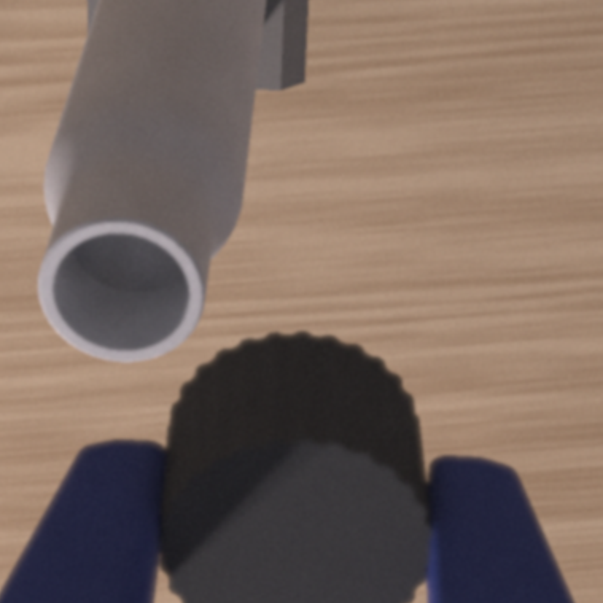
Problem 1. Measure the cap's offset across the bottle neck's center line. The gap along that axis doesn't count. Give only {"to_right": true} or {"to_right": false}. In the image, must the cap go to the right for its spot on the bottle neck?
{"to_right": false}
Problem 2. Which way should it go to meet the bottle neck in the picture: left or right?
Left
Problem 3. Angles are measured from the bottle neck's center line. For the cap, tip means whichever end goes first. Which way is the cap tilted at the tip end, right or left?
Left
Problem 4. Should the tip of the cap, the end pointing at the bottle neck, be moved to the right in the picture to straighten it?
Yes
